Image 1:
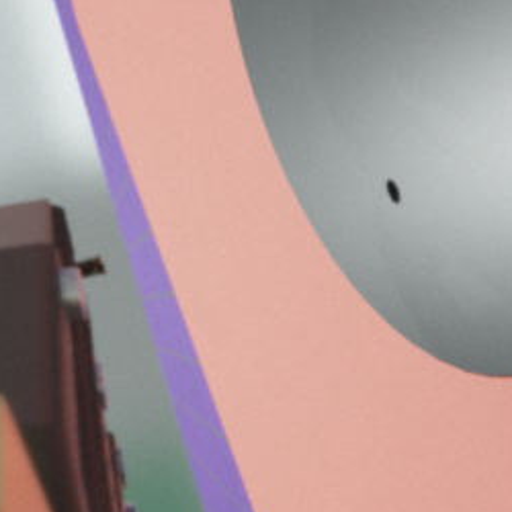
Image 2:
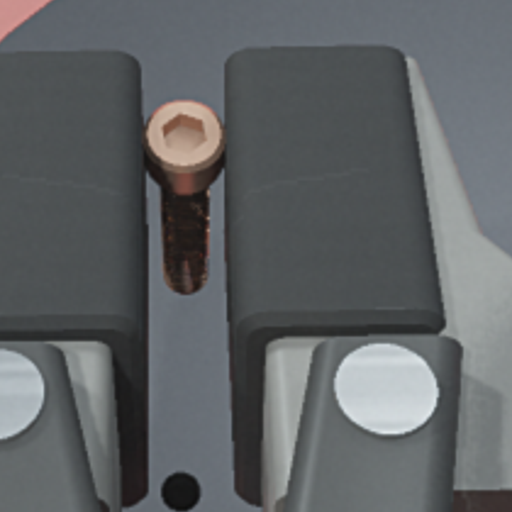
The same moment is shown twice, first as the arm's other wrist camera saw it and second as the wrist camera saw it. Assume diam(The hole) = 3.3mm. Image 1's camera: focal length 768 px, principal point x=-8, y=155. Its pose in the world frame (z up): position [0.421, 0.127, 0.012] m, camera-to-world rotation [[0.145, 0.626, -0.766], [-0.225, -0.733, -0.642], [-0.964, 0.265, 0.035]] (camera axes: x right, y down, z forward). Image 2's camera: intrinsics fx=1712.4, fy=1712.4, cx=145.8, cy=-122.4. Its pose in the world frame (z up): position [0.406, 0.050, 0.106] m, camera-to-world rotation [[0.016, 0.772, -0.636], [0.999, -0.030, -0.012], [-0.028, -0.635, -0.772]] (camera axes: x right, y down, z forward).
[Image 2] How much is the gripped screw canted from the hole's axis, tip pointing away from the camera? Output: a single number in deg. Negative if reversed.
0

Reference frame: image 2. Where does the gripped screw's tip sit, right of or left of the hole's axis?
Right

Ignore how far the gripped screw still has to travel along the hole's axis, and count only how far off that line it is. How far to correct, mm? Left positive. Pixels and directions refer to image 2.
1 mm

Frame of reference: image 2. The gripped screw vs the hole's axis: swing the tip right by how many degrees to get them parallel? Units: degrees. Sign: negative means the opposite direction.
0

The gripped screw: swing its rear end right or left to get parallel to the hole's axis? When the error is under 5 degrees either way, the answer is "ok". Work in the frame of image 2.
ok

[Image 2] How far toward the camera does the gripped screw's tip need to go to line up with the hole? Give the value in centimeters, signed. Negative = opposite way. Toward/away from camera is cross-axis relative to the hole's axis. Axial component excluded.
0.0

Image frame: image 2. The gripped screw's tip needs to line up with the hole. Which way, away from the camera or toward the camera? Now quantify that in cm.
0.0 cm
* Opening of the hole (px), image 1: x=393, y=191
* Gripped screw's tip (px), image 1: x=103, y=264
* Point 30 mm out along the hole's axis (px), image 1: x=163, y=253
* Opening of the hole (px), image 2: x=181, y=491
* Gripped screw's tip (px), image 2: x=185, y=274
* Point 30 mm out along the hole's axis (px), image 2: x=175, y=330
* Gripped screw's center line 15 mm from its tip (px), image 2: x=184, y=153
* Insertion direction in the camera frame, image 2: [0.03, 0.64, 0.77]
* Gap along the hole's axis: 3.8 cm
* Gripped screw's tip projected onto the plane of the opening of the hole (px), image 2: x=190, y=489
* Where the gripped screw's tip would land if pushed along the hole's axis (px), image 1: x=393, y=186

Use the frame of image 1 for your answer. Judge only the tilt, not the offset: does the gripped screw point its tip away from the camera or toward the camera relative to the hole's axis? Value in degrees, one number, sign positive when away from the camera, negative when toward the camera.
0

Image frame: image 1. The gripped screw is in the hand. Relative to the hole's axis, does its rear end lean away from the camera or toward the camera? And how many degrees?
0 degrees

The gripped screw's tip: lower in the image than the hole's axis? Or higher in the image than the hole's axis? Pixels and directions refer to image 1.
Higher
